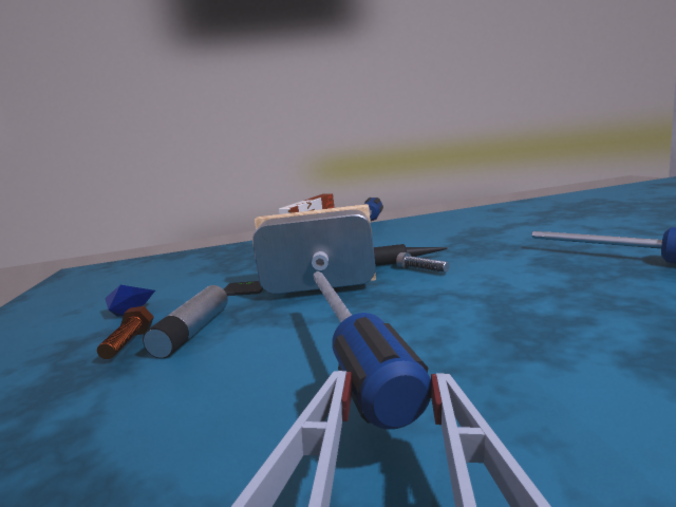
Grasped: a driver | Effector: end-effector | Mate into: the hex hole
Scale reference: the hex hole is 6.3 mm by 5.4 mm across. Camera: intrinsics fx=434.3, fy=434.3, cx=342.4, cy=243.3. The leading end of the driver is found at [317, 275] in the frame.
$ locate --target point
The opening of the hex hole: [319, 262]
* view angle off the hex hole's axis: 17 degrees
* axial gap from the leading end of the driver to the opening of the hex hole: 32.7 mm
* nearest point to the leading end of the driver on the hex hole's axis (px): [317, 278]
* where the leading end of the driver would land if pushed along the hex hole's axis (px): [319, 260]
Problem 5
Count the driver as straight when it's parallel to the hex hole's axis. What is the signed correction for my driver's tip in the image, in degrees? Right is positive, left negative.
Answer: 13°
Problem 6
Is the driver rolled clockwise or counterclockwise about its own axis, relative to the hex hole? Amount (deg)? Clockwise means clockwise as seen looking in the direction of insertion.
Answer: Hard to tell from this view: probably between 27 degrees clockwise and 1 degree counterclockwise. A closer look or another angle would help.
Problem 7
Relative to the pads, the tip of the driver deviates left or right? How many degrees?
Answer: left, 20 degrees
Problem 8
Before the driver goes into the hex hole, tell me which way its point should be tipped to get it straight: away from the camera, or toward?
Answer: Toward
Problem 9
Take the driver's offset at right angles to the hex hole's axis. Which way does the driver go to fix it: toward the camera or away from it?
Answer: Away from the camera, 1.6 mm.
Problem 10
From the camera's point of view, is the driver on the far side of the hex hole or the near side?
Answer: The near side
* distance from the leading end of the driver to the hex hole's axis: 1.7 mm
